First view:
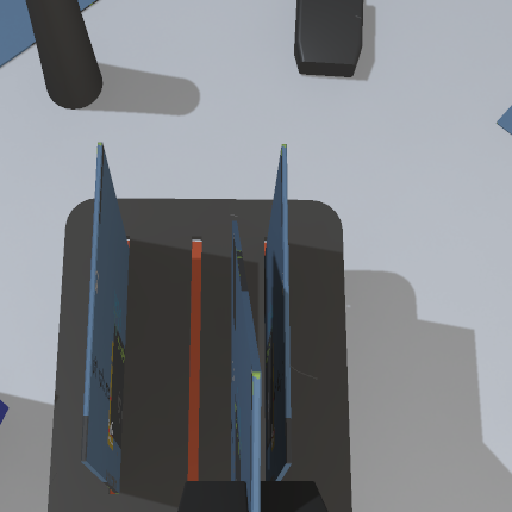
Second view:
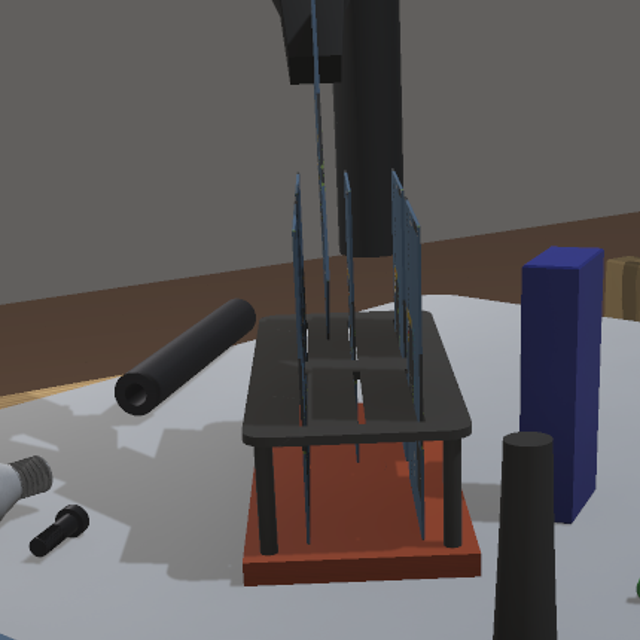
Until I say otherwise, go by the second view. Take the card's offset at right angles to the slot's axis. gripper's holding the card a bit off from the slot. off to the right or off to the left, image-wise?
to the left
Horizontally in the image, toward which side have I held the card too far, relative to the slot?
The left.
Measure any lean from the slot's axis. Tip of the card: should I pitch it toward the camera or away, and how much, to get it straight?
Away, 30°
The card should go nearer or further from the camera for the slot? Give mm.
Nearer, 5.1 mm.
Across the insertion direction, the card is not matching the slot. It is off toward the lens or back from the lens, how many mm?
Back from the lens, 5.1 mm.
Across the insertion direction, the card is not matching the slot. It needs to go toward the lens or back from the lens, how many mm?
Toward the lens, 5.1 mm.
